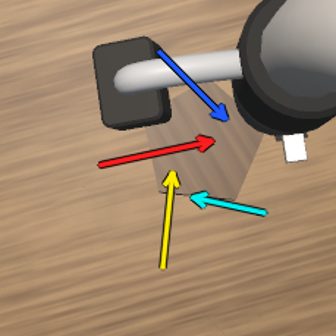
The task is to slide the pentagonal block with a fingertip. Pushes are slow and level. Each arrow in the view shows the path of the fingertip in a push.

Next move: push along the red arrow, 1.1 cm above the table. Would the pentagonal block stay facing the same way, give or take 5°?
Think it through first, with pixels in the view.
The push goes from (100, 165) to (211, 141).
In the view, it goes mostly right.
The center of mass is at (202, 143).
The push's line passes through the center of mass.
Pushing right, through the center of mass, slides it with almost no turn.
Answer: Yes.
